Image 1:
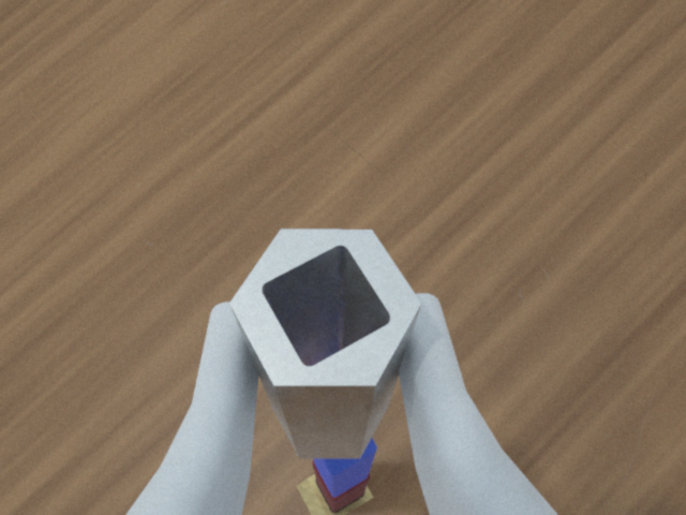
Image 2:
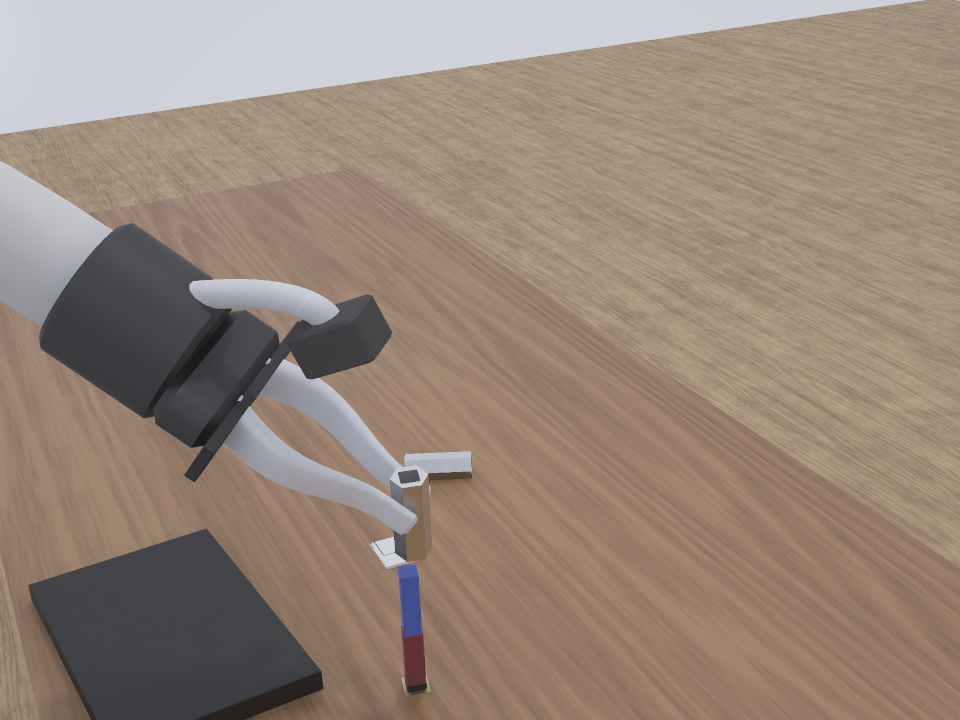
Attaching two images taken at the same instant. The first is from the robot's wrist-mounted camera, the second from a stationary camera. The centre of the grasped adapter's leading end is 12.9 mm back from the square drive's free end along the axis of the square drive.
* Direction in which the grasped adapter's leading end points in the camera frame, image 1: [0.00, 0.43, 0.90]
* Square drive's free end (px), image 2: (408, 571)
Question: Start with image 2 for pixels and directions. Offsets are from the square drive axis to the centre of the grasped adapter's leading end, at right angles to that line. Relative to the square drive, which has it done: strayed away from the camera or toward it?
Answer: away
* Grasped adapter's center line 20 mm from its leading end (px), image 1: (328, 374)
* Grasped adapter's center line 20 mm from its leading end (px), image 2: (411, 519)
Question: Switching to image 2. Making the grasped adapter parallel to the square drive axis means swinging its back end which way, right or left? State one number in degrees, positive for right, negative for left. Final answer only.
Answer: 0
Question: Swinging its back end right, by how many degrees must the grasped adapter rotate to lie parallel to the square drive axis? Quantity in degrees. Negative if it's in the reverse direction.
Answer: 0
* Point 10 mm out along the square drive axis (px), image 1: (342, 428)
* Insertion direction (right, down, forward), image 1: [0.00, 0.43, 0.90]
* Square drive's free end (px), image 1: (342, 439)
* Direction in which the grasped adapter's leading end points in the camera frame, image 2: [0.02, 0.85, 0.53]
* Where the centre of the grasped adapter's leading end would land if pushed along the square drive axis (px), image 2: (415, 570)
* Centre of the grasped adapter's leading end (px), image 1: (329, 406)
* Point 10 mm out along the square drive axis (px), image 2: (407, 556)
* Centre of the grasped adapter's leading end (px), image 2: (413, 550)
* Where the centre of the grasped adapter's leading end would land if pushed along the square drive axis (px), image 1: (330, 421)
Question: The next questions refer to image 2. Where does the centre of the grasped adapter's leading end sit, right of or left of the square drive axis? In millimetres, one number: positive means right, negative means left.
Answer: +3.6
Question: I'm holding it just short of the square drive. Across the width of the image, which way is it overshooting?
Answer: To the right.
